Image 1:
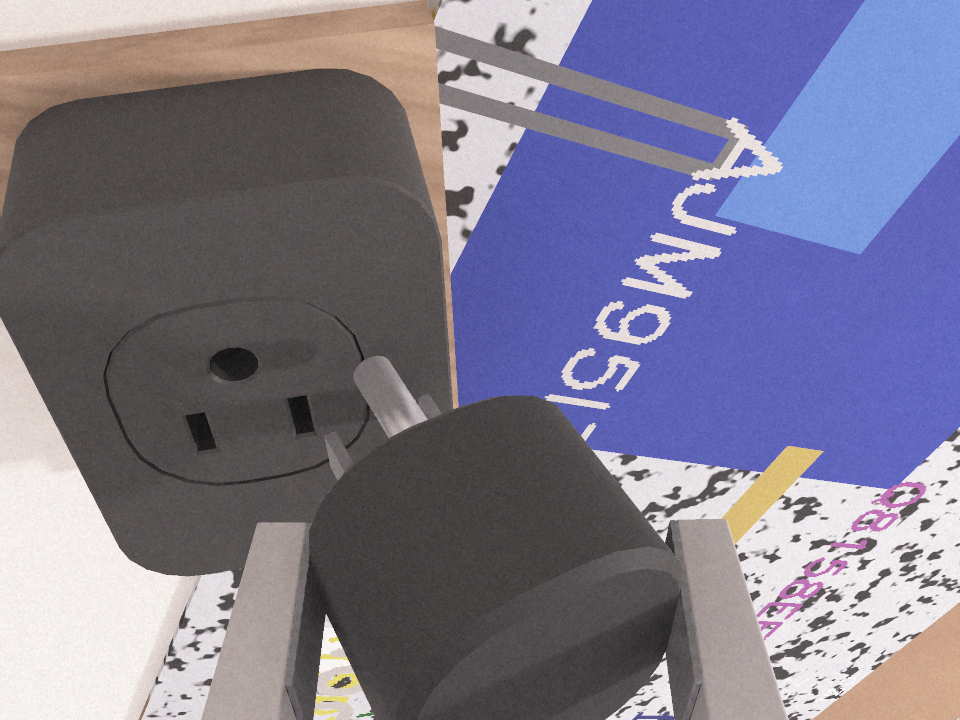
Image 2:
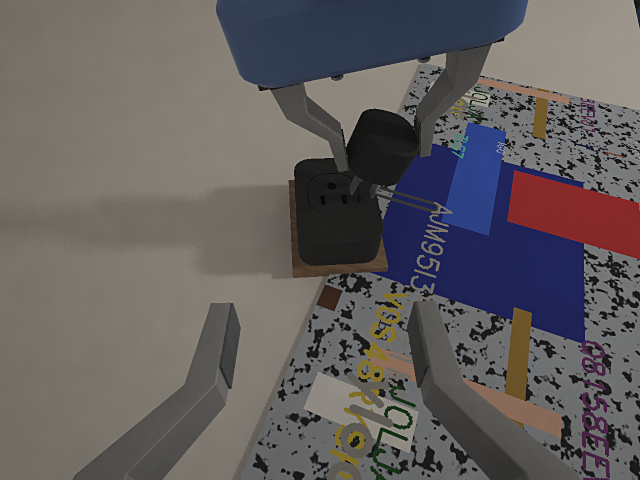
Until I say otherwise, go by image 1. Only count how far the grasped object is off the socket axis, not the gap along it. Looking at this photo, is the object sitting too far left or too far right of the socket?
It's sitting too far right.
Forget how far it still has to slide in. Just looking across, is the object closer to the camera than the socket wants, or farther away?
closer
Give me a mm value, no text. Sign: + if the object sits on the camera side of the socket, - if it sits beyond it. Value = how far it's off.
1.2
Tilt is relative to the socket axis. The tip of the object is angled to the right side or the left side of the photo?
It is angled to the left side.
